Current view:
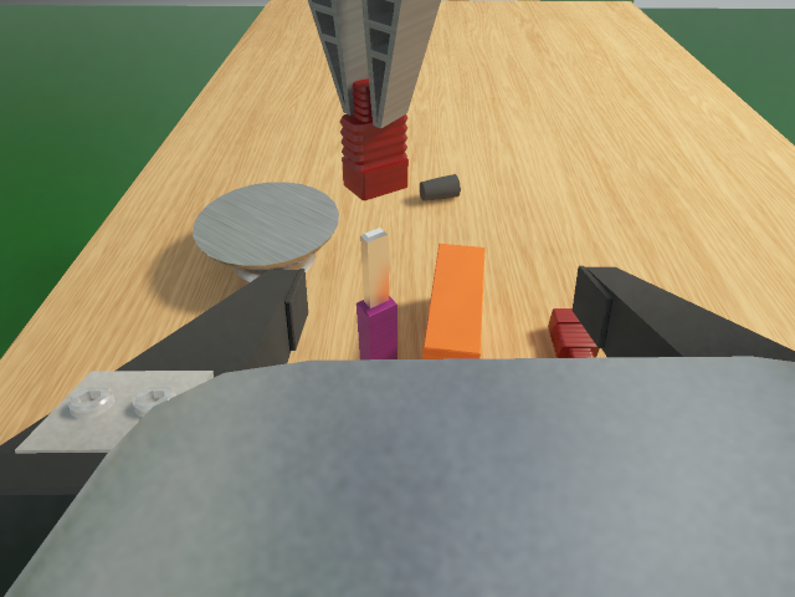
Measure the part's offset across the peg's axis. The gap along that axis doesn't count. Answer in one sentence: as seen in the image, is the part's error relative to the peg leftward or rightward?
Its error is rightward.
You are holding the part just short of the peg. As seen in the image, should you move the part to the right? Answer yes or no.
No
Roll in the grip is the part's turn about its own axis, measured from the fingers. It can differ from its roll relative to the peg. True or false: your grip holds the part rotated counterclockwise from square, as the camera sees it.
False
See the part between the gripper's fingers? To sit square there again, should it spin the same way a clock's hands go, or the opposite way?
It should spin the opposite way to a clock's hands, by 16.9°.
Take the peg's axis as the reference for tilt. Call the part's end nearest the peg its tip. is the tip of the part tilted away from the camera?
no
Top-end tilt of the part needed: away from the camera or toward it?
The top end needs tilting 3.8° toward the camera.
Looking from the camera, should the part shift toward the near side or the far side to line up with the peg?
Far side
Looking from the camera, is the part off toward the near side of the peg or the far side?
Near side
